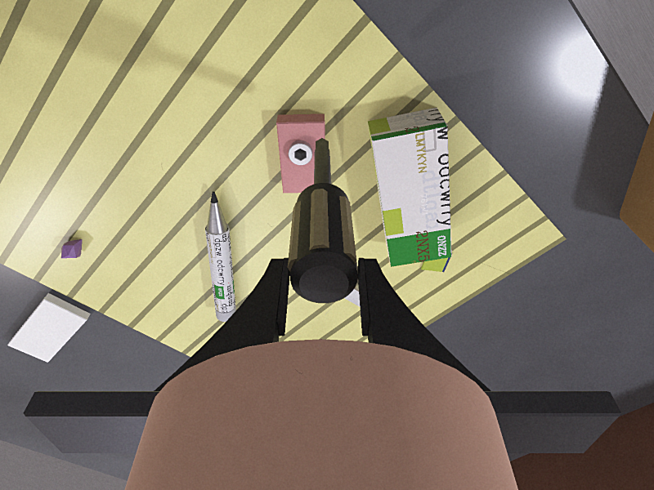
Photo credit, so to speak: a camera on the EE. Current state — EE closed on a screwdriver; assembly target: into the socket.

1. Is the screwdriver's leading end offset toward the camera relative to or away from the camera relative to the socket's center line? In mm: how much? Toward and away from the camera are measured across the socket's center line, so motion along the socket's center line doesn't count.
toward, 23.0 mm
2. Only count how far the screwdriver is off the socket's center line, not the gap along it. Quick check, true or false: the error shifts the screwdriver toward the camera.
True
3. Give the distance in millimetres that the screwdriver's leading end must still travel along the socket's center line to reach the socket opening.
33.6 mm
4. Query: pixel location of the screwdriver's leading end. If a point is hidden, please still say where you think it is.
(322, 144)
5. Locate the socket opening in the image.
(300, 154)
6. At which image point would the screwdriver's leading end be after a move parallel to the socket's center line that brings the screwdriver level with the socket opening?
(321, 119)
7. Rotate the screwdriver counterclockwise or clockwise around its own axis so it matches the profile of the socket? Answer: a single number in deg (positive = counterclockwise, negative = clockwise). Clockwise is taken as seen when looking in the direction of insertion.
1.0
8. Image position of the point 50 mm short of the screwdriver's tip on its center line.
(322, 189)
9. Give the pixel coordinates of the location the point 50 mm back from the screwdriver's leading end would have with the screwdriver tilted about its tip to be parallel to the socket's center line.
(322, 194)
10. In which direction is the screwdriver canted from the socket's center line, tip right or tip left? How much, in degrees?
right, 0.1 degrees
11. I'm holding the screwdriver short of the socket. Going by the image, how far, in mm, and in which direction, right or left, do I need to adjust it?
12.1 mm, left
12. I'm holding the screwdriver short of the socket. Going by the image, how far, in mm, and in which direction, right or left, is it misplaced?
12.1 mm, right
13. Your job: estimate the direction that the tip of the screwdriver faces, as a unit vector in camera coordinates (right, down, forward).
[-0.01, -0.58, 0.81]
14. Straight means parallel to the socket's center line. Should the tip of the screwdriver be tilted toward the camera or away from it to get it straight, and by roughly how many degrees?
Toward the camera, 2.4°
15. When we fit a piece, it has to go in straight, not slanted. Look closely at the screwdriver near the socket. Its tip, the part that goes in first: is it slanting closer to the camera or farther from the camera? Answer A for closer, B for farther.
B
